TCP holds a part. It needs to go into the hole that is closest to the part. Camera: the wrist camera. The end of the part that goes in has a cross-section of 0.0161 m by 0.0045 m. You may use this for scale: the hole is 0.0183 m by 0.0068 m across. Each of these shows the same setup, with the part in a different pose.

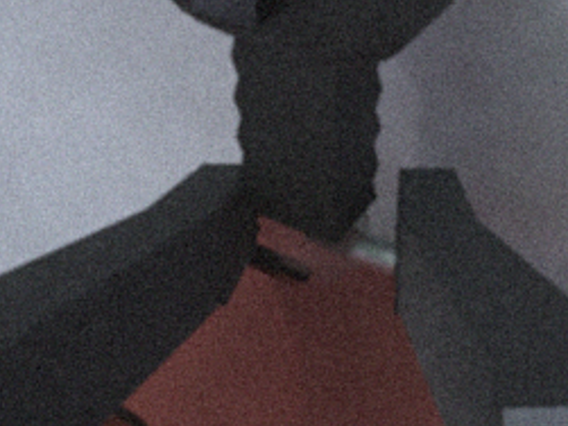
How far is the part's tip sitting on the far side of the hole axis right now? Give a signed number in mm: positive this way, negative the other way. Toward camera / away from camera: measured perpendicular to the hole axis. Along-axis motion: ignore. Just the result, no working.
-6.5

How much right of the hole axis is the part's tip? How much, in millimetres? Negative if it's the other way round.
7.5

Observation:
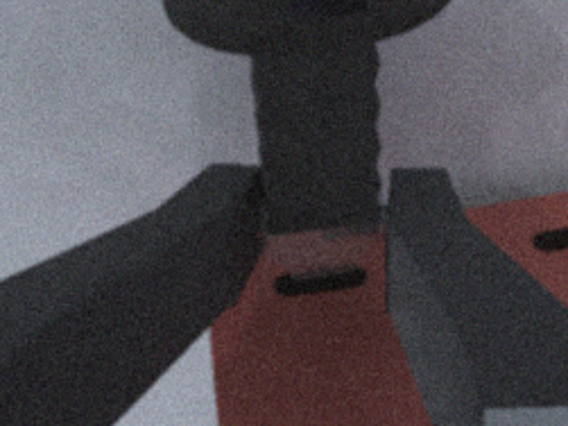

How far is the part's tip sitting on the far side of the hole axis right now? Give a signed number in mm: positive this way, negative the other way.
-0.1

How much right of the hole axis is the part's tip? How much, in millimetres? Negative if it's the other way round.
0.9

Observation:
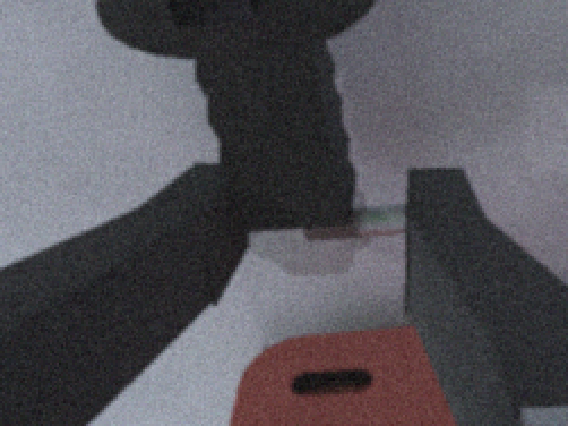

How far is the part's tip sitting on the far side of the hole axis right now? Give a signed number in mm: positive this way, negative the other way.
-1.9

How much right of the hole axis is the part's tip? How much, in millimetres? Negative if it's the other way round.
4.6

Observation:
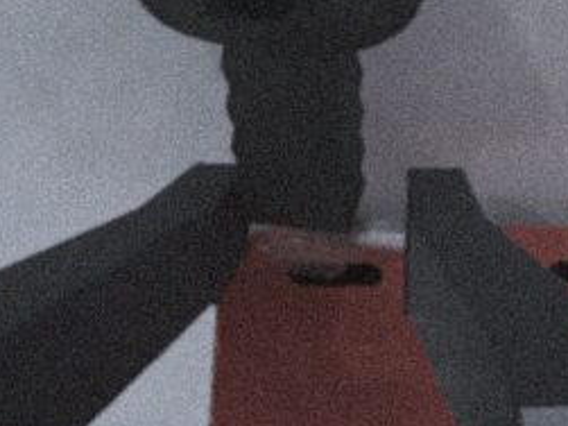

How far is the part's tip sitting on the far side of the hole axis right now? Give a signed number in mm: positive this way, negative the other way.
-0.4

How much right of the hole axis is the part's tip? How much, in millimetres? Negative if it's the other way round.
-4.9

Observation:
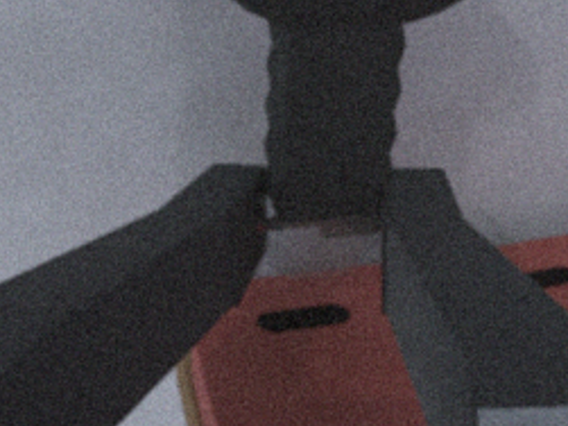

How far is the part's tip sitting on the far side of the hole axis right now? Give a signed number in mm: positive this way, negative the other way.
1.2

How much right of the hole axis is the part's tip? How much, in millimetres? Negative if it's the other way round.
2.4

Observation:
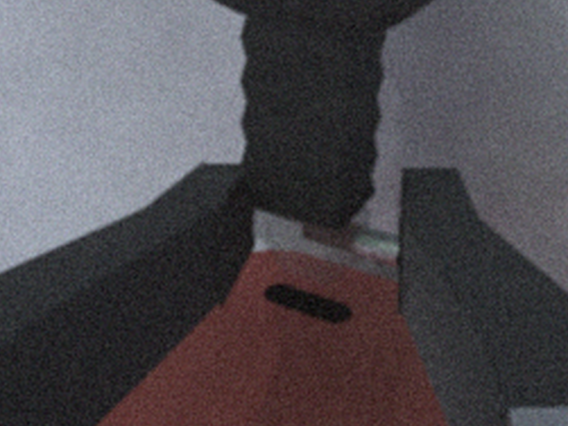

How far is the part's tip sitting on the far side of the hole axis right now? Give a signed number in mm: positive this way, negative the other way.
-0.3

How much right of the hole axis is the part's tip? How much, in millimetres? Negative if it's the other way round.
-0.2

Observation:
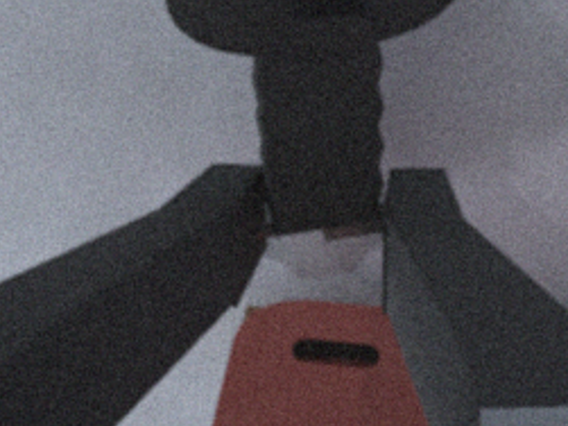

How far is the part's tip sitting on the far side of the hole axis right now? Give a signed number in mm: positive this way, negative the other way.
0.2

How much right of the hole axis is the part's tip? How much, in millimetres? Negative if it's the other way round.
-2.9

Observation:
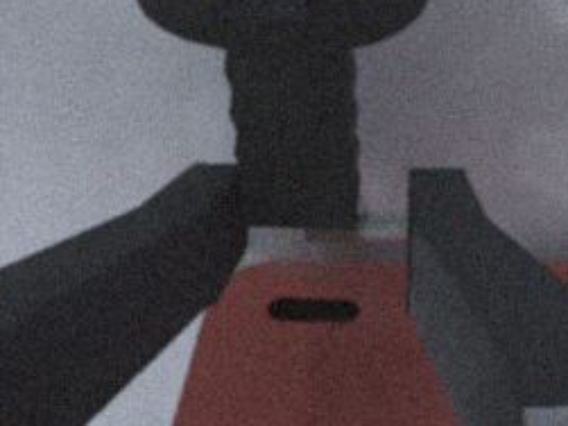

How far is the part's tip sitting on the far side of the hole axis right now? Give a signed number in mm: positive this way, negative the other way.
0.0

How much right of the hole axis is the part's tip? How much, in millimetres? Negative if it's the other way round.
0.0
